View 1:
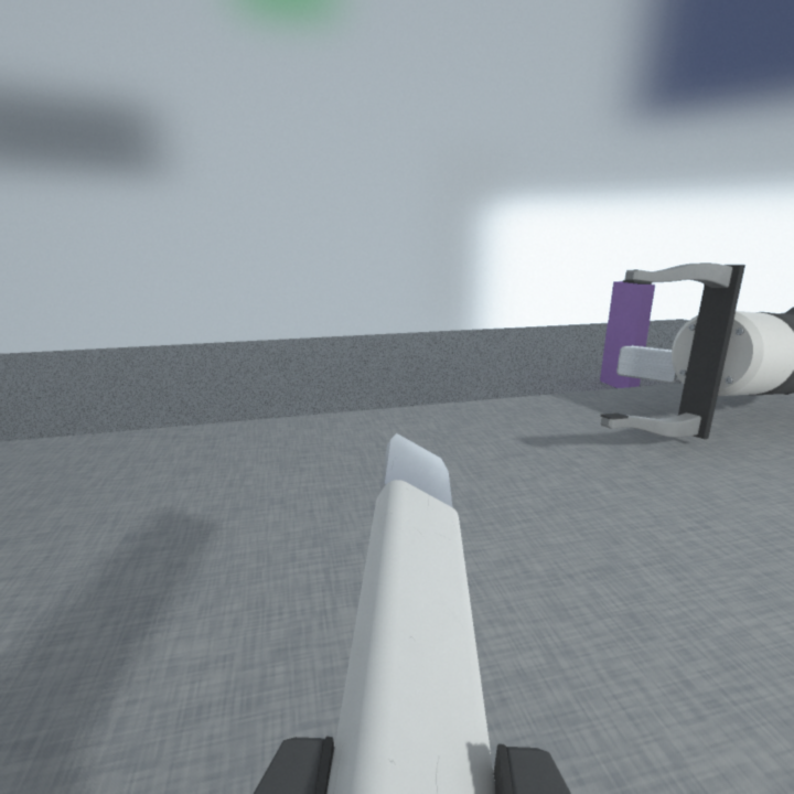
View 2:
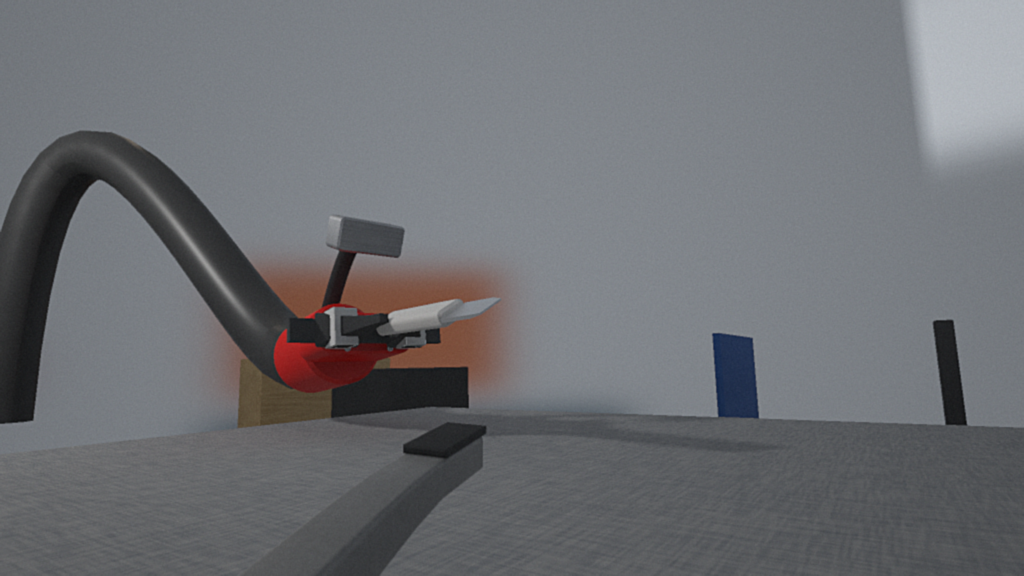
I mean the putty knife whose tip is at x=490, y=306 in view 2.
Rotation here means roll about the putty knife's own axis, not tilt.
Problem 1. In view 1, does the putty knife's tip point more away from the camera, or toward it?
away
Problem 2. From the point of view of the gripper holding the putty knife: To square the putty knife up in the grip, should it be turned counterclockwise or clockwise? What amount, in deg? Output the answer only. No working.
31 deg counterclockwise
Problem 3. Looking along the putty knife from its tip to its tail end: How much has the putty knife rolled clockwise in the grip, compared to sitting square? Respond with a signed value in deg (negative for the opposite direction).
-31
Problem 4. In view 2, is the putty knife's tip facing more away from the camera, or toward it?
toward
